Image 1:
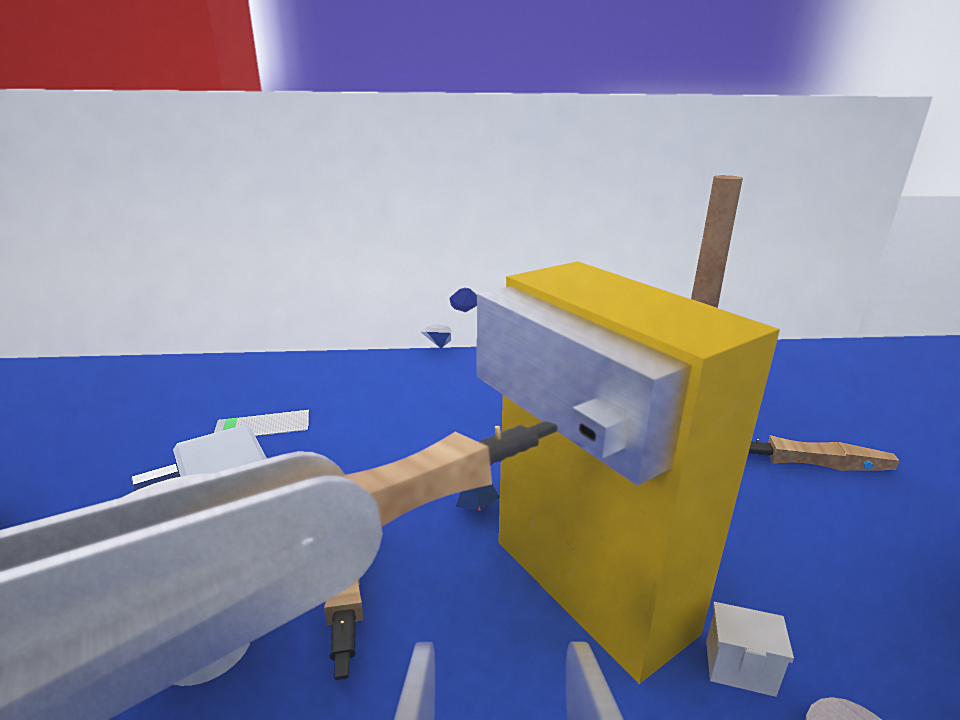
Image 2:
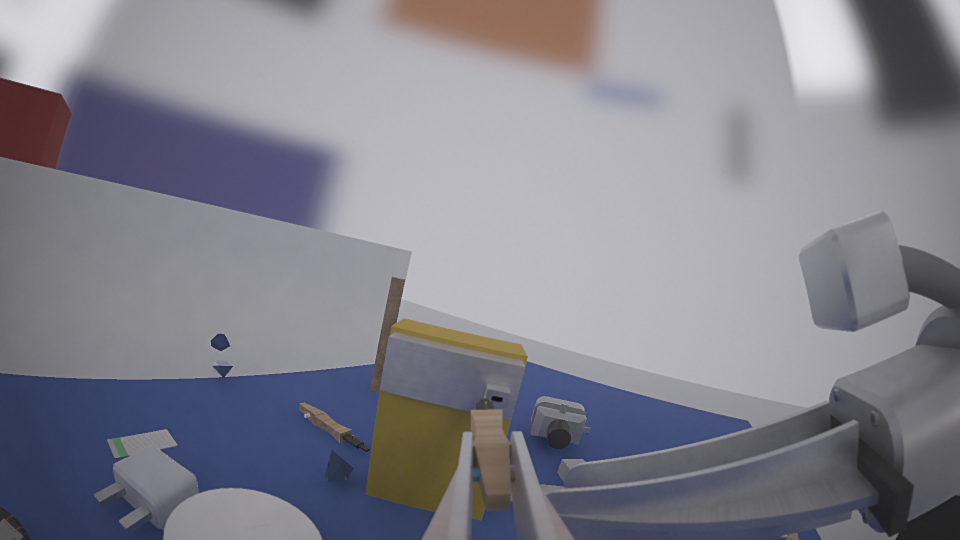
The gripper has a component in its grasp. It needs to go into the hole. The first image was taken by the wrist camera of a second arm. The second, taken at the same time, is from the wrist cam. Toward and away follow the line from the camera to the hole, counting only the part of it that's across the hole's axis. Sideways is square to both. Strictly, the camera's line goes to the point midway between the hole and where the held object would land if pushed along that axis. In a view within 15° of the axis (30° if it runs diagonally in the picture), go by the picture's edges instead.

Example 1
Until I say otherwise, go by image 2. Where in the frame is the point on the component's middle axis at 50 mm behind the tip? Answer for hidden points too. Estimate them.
(491, 451)

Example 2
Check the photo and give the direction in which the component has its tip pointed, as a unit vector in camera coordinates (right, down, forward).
[-0.03, 0.02, 1.00]

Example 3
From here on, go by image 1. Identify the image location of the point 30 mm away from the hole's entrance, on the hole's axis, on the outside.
(483, 476)

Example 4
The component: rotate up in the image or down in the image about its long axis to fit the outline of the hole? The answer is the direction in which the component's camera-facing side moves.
down

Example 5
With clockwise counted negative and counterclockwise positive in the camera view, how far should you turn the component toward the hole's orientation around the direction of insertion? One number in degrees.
-12°

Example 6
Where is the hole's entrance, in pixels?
(587, 432)

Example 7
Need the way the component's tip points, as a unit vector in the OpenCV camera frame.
[0.80, -0.23, 0.55]

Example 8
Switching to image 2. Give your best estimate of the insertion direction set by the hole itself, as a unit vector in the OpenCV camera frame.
[0.00, 0.00, 1.00]

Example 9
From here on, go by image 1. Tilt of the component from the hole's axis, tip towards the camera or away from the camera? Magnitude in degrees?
away, 2 deg

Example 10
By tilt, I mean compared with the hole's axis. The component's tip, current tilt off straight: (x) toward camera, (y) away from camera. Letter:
y

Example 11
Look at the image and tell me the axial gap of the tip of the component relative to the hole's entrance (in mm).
5.5 mm

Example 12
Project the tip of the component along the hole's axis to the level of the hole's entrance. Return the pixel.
(568, 419)

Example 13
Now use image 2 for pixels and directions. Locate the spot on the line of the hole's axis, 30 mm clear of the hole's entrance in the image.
(500, 426)

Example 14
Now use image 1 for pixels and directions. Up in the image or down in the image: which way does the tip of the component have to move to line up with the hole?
down

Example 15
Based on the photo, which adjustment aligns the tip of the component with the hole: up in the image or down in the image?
down

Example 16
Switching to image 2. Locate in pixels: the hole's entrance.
(497, 399)

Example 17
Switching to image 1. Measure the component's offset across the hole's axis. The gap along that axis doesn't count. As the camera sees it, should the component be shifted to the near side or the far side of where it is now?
the near side

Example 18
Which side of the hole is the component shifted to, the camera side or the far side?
The far side, 4.5 mm.

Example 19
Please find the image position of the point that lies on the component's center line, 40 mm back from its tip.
(405, 484)

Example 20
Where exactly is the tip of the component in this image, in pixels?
(551, 425)

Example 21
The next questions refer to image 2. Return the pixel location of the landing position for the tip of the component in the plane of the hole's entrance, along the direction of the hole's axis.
(483, 395)

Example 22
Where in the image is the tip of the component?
(484, 400)

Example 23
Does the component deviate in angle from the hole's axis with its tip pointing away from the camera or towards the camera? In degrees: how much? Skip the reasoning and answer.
away, 1 deg

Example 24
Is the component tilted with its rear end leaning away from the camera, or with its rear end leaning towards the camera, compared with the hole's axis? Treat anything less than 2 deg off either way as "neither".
neither
